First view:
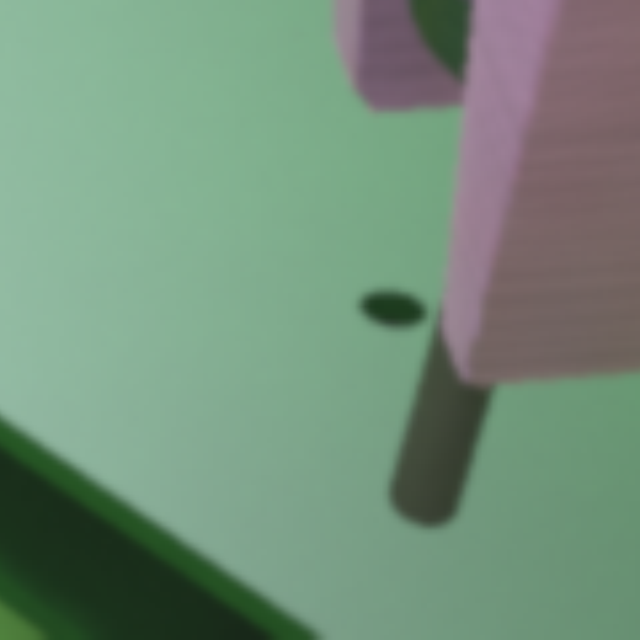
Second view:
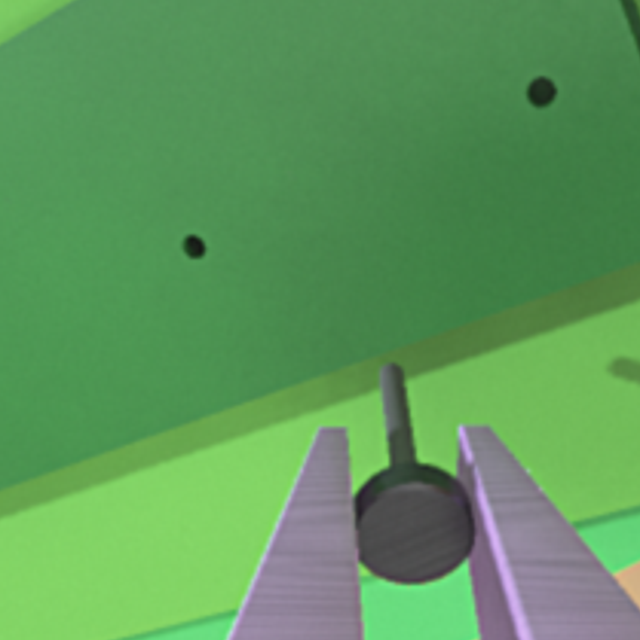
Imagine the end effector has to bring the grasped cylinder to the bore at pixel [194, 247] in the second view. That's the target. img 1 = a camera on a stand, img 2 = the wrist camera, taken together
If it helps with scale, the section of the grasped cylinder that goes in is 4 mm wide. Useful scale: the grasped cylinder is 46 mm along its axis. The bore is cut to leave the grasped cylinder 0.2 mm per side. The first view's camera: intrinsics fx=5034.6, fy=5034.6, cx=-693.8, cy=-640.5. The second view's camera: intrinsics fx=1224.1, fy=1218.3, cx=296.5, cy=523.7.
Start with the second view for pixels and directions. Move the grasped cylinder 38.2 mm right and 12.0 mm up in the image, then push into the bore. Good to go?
Not yet. That move goes the wrong way. Tilt the grasped cylinder's rear end 18° left, pivoting on its leading end. Move the grasped cylinder 38.2 mm left and 12.0 mm up in the image. Then push it straight in.
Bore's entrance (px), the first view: (393,309)
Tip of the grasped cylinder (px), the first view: (422,502)
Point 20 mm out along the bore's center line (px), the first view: (420,37)
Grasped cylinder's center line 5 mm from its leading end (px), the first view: (438,446)
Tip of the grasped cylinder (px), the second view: (391,373)
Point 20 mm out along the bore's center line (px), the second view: (145,290)
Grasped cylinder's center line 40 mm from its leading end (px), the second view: (410,511)
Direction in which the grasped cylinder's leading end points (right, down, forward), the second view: [0.00, -0.56, 0.83]
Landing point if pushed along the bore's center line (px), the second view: (410,341)
